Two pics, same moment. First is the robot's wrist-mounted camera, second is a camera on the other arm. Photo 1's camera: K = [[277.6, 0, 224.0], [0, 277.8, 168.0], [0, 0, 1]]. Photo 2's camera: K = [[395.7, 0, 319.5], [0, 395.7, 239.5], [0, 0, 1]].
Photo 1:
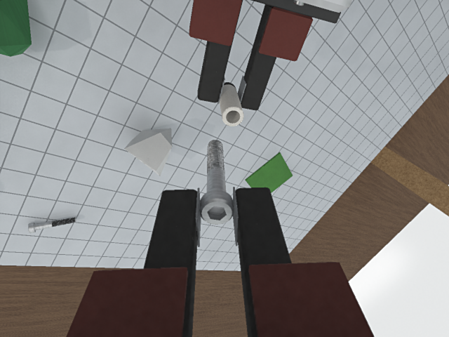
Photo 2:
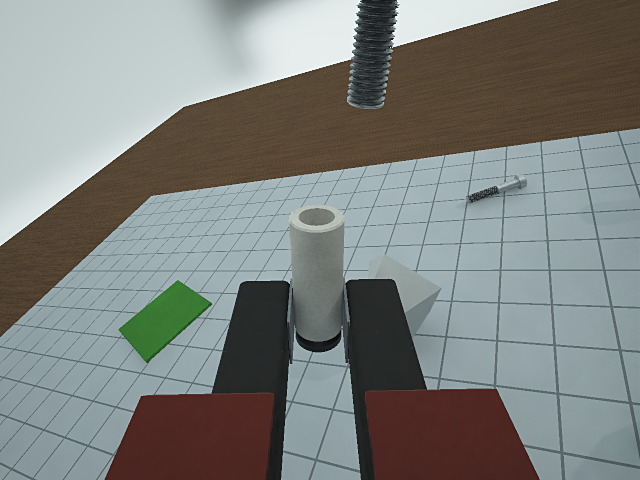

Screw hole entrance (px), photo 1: (233, 117)
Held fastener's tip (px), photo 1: (215, 146)
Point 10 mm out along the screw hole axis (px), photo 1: (235, 125)
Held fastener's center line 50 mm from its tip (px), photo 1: (216, 211)
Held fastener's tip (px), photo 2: (365, 103)
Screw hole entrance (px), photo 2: (316, 216)
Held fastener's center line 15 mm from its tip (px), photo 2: (375, 21)
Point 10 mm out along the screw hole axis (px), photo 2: (315, 175)
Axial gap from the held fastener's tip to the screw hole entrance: 23 mm
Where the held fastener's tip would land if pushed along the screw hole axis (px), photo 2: (360, 202)
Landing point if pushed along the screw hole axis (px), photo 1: (212, 123)
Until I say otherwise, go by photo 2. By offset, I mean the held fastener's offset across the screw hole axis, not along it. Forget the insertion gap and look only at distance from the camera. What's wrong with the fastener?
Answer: Too far from the camera.
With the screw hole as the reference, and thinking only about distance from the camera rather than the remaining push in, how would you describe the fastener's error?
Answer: Further from the camera than the target
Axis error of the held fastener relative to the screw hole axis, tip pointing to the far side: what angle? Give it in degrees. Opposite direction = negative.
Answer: +5
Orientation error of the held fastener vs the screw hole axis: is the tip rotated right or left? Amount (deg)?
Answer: Left, 4°
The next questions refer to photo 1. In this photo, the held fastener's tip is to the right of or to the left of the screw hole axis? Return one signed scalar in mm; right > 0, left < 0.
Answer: -12
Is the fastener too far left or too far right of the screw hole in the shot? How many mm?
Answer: Left, 12 mm
